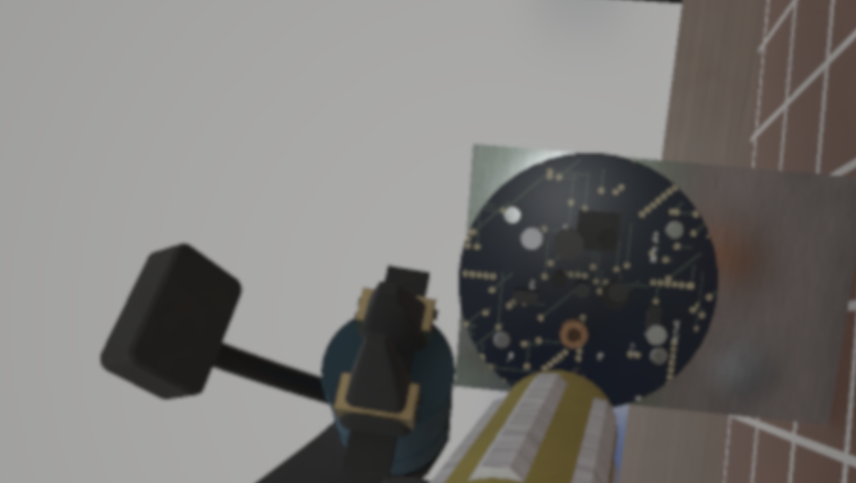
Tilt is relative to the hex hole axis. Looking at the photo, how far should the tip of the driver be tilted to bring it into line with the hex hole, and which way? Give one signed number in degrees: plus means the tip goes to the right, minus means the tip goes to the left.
-6.2°

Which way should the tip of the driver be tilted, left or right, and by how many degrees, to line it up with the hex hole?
Left, 6.2 degrees

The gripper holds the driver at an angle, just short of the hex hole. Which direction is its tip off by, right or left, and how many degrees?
Right, 6.2 degrees

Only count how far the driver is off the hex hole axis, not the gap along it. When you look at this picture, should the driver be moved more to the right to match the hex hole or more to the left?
left

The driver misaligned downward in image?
Yes

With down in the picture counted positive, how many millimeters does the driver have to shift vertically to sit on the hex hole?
-3.8 mm

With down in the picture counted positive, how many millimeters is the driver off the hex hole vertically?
3.8 mm
